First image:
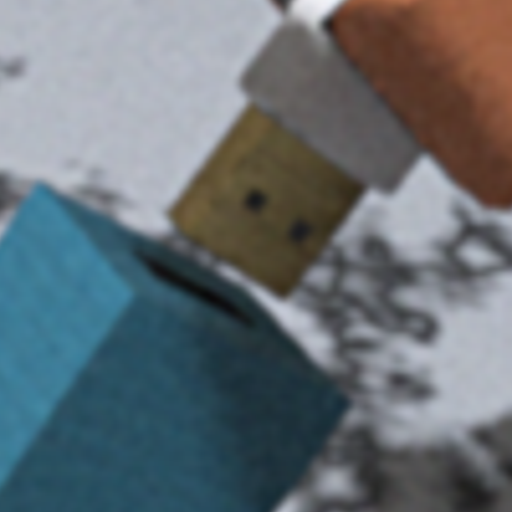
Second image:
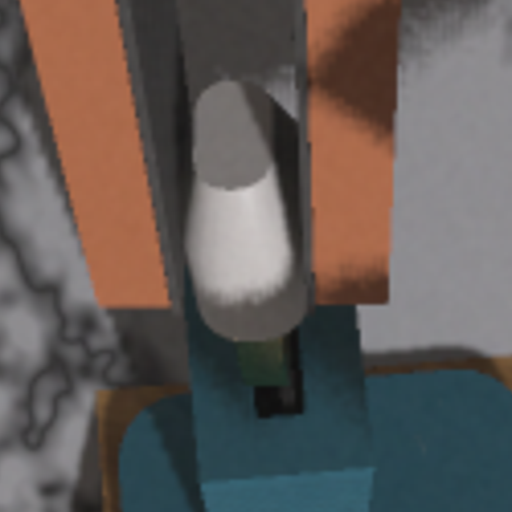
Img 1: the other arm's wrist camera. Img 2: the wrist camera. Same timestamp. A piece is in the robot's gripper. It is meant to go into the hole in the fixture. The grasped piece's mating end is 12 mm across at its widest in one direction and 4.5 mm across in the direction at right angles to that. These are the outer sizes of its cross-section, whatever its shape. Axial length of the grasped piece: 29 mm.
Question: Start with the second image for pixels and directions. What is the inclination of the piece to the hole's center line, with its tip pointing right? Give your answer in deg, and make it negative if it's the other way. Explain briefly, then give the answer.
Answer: Tip at (267, 334)
20 mm back along its center line: (246, 210)
If it were straight, that would be at (259, 225)
The difference has a component of 11.8 px left
At about 11.65 px/mm, that's 11.8 / 11.65 = 1.0 mm
Its back end leans asin(1.0 / 20) = 3° that way, so its tip points right
Answer: +3

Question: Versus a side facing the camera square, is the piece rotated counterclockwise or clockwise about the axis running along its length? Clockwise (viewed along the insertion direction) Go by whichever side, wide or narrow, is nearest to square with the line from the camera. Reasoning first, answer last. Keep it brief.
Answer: Across its tip, its midline runs from (245, 334) to (289, 333)
Square to the camera, that would run from (245, 337) to (289, 330)
So it's rolled about 10° clockwise
Answer: Clockwise

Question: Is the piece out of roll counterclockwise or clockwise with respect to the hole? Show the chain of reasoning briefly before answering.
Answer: Across its tip, its midline runs from (245, 334) to (289, 333)
Matched to the hole, that would run from (245, 336) to (289, 331)
So it's rolled about 6° clockwise
Answer: Clockwise

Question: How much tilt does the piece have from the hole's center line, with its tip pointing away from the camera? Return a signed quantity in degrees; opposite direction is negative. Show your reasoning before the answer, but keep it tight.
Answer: Tip at (267, 334)
20 mm back along its center line: (246, 210)
If it were straight, that would be at (259, 225)
The difference has a component of 17.1 px away from the camera
At about 10.83 px/mm, that's 17.1 / 10.83 = 1.6 mm
Its back end leans asin(1.6 / 20) = 5° that way, so its tip points toward the camera
Answer: -5

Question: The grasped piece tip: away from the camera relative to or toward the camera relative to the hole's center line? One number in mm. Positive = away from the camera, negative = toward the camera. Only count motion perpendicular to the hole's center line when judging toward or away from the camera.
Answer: +1.2

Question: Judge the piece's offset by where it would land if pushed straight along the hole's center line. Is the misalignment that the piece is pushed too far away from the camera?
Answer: Yes
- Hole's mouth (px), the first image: (195, 290)
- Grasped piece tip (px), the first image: (224, 260)
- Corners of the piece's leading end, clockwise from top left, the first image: (161, 214), (261, 282), (286, 306), (184, 237)
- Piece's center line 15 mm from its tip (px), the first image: (332, 114)
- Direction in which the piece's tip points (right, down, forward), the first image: [-0.60, 0.80, 0.00]
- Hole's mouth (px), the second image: (275, 358)
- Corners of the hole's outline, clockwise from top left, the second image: (245, 303), (295, 299), (306, 414), (256, 418)
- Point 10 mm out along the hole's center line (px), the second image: (272, 312)
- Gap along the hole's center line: 3.1 mm
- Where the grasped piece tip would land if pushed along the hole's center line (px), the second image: (268, 348)
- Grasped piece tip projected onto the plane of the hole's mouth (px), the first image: (202, 291)

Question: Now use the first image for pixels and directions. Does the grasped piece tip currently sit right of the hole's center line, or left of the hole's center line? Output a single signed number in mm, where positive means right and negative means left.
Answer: +0.5
